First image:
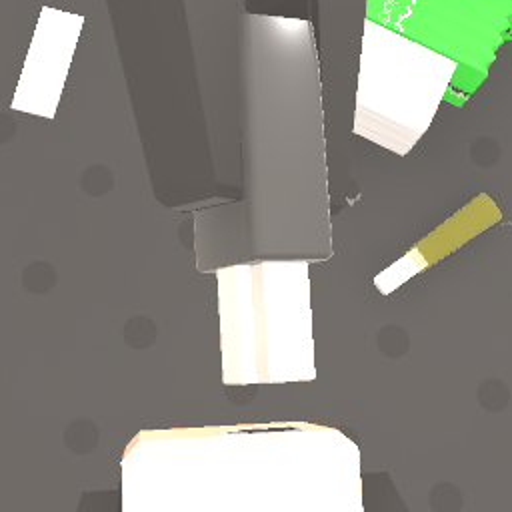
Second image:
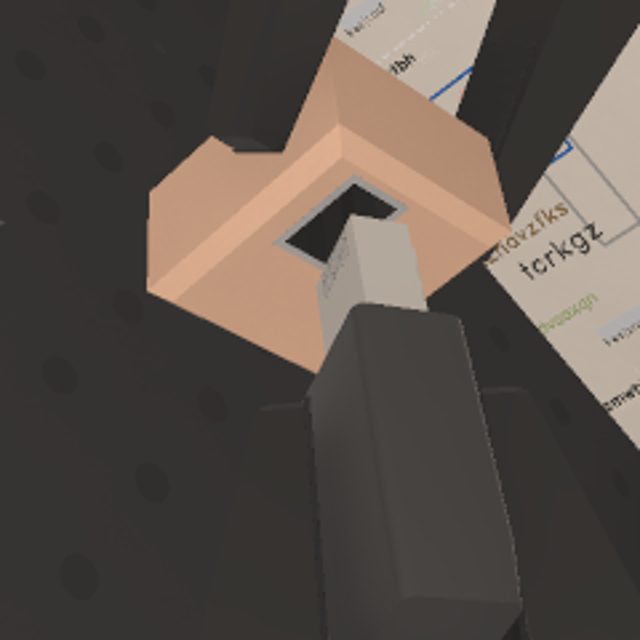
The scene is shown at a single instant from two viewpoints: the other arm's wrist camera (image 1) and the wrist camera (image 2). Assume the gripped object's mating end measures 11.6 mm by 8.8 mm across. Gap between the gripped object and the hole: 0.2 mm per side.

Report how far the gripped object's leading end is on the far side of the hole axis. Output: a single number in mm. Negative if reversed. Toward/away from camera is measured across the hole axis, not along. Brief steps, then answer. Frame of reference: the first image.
The first image: tip at (269, 381), hole at (270, 430)
The second image: tip at (360, 253), hole at (340, 225)
Let g be the gap along the axis, d the offset away from the first image's camera, and s the offset to the right in the first image
s ≈ 0.3 mm
In the first image it looks 6.1 mm out along the axis: 1.0 g + 0.05 d = 6.1
In the second image it looks 1.8 mm across the axis (right is positive): -0.82 d - 0.58 s = 1.8
Solving: g = 6.2 mm, d = -2.4 mm
Final answer: -2.4
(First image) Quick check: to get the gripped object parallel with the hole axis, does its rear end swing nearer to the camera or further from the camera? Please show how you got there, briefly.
If it were straight, the gripped object would be seen about 90° from end-on
It's seen about 88° from end-on
Its rear end leans 90 - 88 = 2° nearer to the camera, so its tip points further from the camera
Final answer: Further
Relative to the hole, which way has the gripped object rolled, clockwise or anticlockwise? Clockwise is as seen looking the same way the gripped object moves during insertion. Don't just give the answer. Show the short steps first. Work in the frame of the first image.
Across its tip, its midline runs from (240, 383) to (298, 379)
Matched to the hole, that would run from (236, 383) to (303, 379)
So it's rolled about 23° anticlockwise
Final answer: Anticlockwise
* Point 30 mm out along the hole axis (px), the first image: (257, 204)
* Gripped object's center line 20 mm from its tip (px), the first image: (260, 228)
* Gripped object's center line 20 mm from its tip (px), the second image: (385, 400)
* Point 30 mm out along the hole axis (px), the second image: (369, 446)
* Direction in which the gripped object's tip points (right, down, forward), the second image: [-0.14, -0.61, 0.78]
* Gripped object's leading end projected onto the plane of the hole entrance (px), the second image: (354, 213)
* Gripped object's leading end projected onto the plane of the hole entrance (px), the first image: (272, 430)
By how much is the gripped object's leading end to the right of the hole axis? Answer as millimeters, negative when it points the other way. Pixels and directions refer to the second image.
1.8
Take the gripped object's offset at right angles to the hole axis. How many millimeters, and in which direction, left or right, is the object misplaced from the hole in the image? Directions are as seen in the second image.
1.8 mm, right
